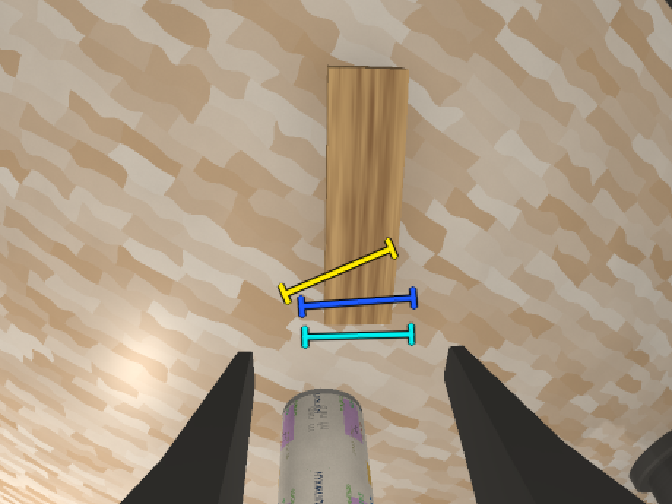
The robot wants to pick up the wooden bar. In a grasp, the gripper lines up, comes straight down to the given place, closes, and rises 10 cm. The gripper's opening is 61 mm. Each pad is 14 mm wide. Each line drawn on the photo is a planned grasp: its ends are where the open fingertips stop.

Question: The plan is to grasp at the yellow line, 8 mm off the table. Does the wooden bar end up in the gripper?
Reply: No.
